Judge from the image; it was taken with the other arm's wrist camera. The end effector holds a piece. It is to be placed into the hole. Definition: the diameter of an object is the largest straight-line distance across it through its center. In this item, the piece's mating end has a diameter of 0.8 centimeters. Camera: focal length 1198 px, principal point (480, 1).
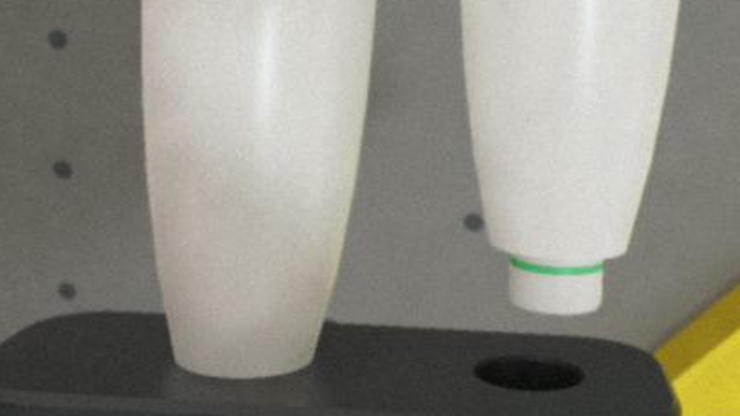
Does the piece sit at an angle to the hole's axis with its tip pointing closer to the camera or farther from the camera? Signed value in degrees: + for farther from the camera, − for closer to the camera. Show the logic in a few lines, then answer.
If it were straight, the piece would be seen about 76° from end-on
It's seen about 76° from end-on
Its rear end leans 76 - 76 = 0°
Answer: 0
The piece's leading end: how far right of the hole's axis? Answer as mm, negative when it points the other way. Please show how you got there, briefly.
Tip at (554, 302), hole at (528, 372)
Gap along the axis ≈ 6.0 mm
Pushed straight in, it lands at (551, 370)
Its miss has a component of 22.7 px right
Scale that way ≈ 11.52 px/mm
Offset = 22.7 / 11.52 = 2.0 mm
Answer: 2.0
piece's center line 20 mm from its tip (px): (565, 73)
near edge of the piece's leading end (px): (554, 314)
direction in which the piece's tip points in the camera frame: [-0.05, 1.00, 0.01]
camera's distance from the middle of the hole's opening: 10.9 cm
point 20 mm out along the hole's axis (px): (539, 142)
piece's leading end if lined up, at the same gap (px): (531, 303)
